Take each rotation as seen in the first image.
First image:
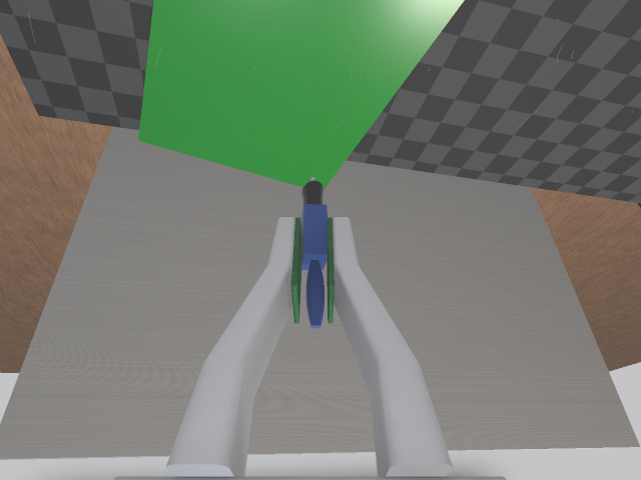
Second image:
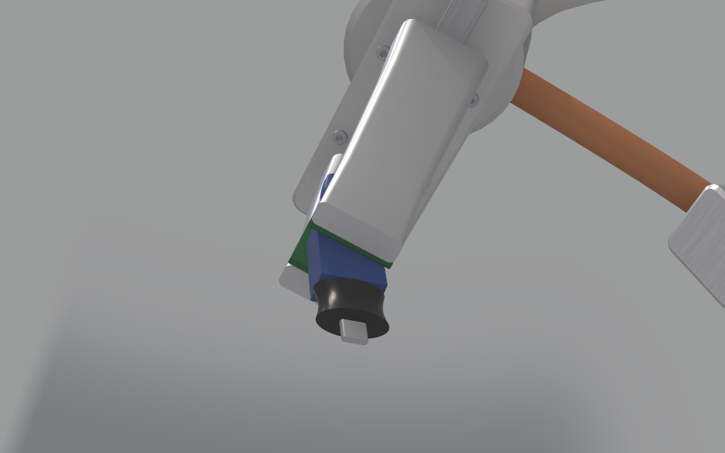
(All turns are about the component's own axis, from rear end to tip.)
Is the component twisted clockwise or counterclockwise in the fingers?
Clockwise

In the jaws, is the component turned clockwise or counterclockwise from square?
Clockwise
